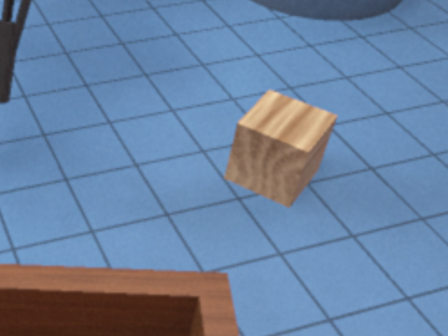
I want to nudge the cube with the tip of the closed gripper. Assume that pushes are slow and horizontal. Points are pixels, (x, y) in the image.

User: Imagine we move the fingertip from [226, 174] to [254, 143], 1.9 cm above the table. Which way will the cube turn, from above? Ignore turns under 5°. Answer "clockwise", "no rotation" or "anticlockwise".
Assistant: clockwise
